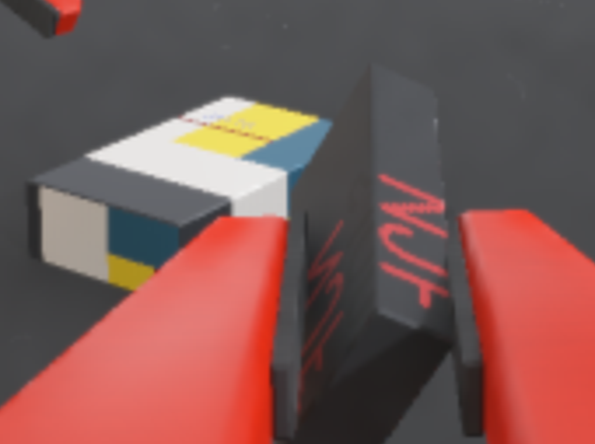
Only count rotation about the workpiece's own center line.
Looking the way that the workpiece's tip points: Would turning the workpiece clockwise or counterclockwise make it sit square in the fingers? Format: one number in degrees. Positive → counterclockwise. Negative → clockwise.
+29.3
